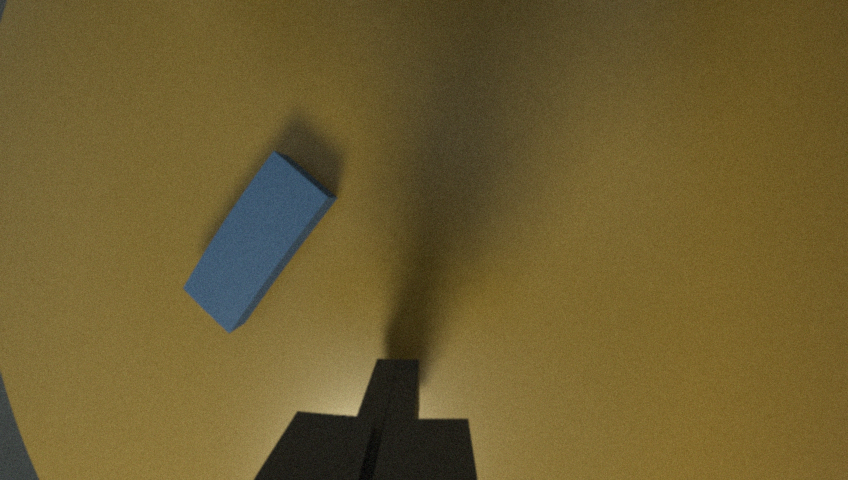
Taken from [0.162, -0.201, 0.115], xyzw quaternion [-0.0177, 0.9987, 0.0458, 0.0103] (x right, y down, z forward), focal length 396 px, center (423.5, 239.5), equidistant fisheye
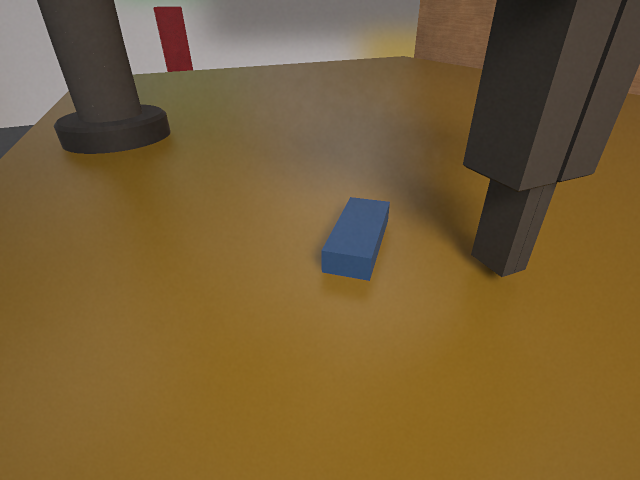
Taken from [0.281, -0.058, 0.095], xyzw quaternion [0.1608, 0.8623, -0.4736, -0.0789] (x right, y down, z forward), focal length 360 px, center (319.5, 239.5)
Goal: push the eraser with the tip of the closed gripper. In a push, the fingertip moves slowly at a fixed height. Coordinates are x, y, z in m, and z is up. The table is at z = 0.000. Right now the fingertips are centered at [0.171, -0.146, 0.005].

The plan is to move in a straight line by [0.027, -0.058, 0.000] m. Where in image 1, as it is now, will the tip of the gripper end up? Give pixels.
[309, 190]

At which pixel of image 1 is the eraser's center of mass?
[255, 244]

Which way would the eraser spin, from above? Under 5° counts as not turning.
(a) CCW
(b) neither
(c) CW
a

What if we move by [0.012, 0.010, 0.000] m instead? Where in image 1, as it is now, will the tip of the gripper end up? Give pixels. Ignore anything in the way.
[359, 408]
